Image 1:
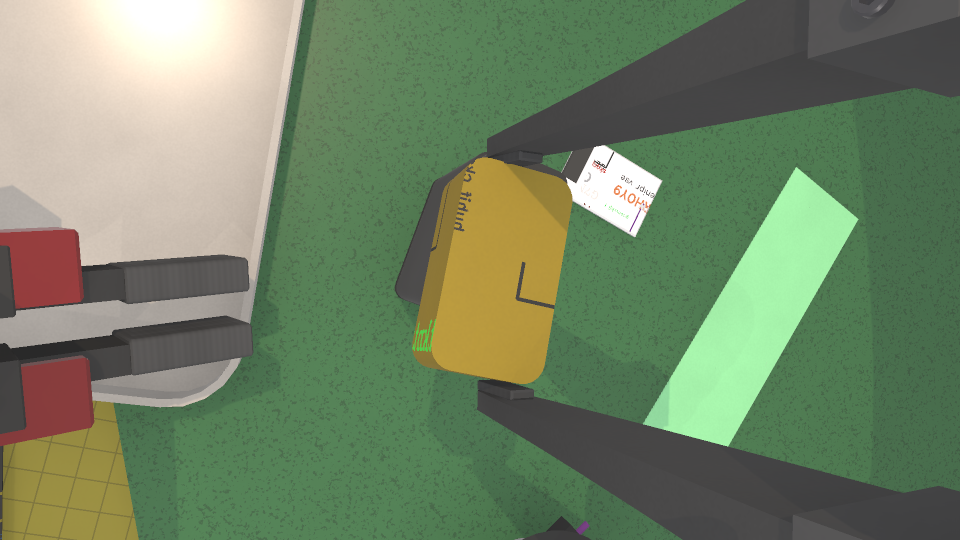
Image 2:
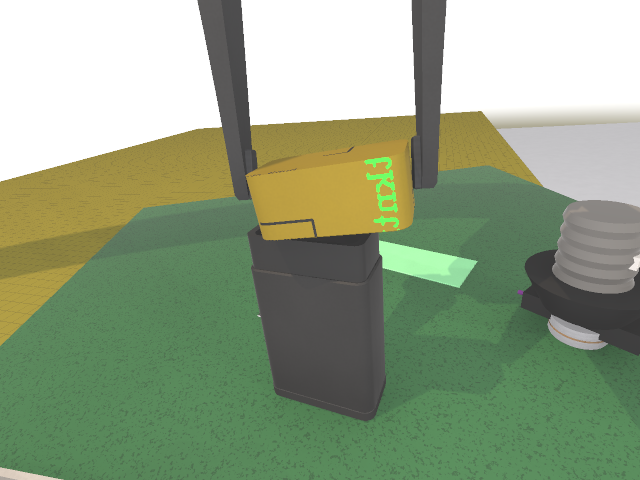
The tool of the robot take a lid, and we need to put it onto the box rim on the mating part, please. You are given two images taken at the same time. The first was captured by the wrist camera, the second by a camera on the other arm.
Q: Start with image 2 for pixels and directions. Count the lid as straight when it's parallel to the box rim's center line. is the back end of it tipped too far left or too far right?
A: left
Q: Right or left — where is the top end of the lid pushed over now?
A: It is pushed over to the left.
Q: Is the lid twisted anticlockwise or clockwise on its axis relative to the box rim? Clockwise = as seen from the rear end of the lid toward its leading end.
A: Anticlockwise
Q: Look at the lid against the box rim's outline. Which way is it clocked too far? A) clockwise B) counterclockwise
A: B
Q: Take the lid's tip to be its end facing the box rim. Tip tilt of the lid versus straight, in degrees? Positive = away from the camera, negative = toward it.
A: -2.8°
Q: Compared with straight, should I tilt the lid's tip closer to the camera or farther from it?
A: Farther from the camera.
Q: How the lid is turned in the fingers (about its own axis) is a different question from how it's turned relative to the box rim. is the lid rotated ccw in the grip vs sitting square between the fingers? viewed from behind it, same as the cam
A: no
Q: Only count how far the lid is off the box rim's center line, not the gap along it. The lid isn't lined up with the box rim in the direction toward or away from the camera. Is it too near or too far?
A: Too near
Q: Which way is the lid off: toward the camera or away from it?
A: Toward the camera, 9.5 mm.
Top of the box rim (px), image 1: (505, 238)
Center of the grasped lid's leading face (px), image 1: (478, 278)
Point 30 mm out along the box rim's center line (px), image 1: (543, 233)
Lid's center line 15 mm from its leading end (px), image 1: (496, 272)
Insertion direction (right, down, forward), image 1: [-0.26, 0.00, 0.97]
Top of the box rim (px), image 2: (312, 227)
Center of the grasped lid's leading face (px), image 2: (339, 220)
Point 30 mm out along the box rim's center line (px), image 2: (302, 143)
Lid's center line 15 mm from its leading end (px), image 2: (330, 176)
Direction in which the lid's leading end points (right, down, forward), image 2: [0.20, 0.91, 0.36]
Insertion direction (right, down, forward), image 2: [0.09, 0.91, 0.41]
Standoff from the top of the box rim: 5.6 mm
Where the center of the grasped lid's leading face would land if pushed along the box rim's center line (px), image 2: (340, 235)
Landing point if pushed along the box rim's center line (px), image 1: (472, 277)
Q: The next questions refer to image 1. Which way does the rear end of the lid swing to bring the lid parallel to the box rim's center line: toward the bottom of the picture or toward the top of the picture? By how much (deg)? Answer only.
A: 6.0° down
